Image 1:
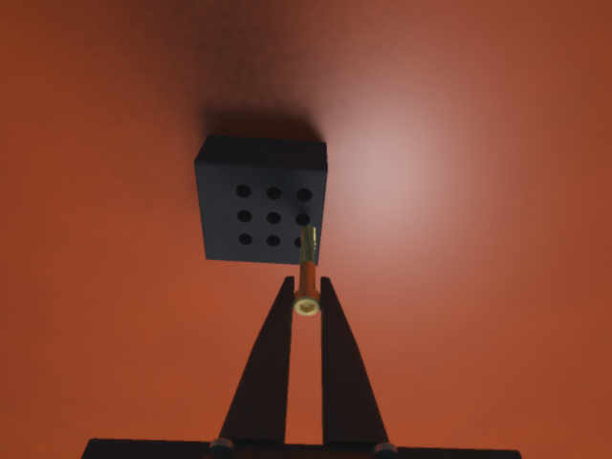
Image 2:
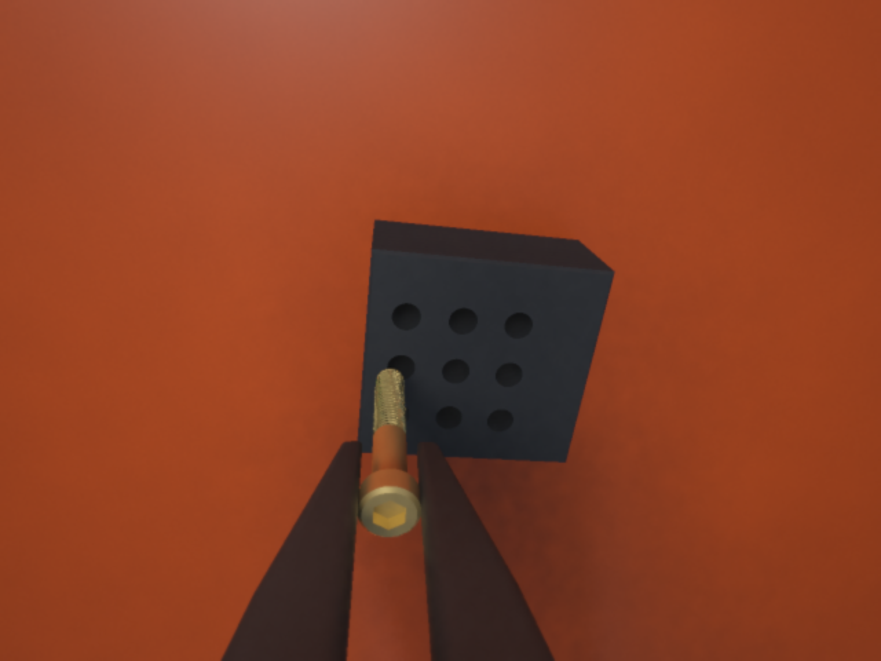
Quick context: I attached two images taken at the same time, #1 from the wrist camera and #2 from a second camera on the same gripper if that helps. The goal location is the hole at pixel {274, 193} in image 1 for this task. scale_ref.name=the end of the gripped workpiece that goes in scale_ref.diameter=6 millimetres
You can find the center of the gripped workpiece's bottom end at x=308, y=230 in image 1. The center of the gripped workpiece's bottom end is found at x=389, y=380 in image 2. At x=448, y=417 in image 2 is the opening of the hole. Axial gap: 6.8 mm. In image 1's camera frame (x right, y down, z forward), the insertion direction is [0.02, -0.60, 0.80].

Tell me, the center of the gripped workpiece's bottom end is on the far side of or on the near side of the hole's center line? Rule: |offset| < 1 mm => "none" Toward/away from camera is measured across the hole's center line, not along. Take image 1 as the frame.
Far side
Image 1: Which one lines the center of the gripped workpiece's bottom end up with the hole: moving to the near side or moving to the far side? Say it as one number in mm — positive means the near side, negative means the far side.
+12.2
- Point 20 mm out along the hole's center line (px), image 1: x=269, y=221
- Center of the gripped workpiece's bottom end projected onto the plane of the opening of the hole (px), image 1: x=308, y=220
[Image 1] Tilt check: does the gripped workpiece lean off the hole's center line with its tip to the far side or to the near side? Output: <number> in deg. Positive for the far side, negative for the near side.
-1
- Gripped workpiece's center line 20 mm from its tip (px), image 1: x=307, y=263
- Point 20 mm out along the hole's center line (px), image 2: x=458, y=472
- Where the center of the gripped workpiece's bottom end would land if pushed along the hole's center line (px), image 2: x=389, y=365
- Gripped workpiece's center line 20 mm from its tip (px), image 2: x=389, y=433
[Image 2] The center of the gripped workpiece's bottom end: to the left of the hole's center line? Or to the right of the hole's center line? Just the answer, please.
Left
